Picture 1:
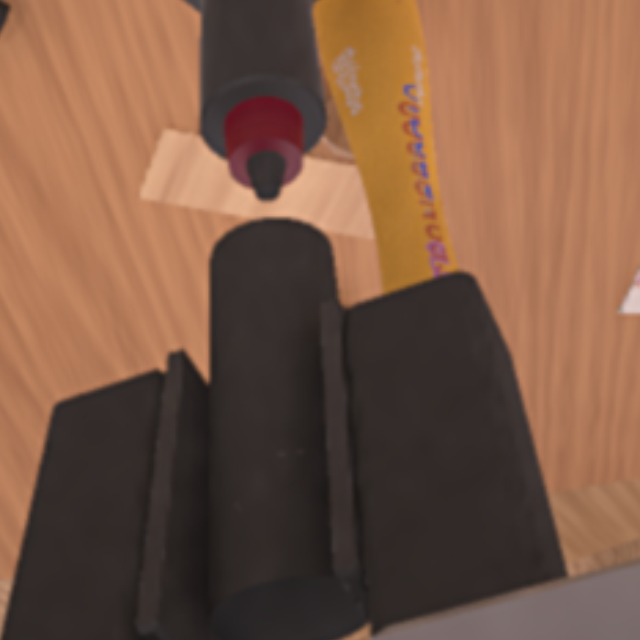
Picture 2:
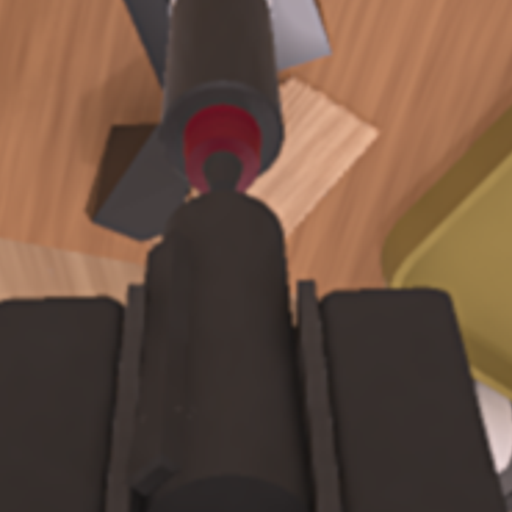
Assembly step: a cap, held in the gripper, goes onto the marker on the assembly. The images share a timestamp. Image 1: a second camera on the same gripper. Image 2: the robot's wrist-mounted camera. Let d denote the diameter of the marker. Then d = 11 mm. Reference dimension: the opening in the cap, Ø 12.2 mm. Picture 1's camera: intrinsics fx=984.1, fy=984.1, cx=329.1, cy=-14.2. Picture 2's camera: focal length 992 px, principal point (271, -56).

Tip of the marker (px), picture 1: (267, 193)
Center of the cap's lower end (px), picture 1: (271, 256)
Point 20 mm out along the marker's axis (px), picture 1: (276, 329)
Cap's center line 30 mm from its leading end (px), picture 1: (287, 513)
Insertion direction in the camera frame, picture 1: [-0.10, -0.58, 0.81]
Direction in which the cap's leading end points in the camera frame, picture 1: [-0.10, -0.58, 0.81]
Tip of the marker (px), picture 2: (222, 190)
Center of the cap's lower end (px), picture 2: (223, 240)
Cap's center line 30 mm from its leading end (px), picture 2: (225, 451)
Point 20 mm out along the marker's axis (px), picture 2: (224, 298)
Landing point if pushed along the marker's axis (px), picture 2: (222, 190)
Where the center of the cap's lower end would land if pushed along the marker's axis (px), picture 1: (267, 193)
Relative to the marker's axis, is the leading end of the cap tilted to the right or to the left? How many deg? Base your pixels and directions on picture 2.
0°
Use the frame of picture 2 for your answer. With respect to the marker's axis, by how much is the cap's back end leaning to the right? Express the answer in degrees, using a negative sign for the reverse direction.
0
